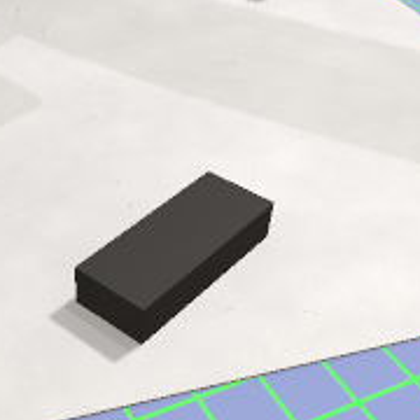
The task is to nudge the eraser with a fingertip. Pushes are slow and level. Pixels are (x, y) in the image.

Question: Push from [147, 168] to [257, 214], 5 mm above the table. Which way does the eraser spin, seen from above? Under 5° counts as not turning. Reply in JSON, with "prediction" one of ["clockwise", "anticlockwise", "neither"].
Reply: {"prediction": "clockwise"}

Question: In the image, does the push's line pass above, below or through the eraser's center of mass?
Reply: Above it

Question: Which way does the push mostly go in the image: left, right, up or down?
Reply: right
